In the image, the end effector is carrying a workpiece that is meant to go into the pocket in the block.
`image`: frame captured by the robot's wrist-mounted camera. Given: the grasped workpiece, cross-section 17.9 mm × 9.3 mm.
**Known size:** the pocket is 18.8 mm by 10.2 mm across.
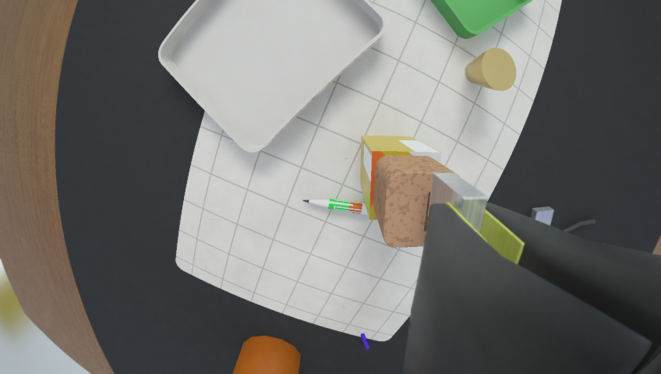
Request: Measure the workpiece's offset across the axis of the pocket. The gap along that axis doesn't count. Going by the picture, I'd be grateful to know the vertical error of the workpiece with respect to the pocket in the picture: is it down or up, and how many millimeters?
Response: Up, 11.2 mm
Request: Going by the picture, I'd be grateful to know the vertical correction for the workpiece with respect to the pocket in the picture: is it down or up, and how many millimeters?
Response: Down, 11.2 mm
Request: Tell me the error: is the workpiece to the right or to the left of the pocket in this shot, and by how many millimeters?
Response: To the left, 3.1 millimeters
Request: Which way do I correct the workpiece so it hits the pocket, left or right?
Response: right
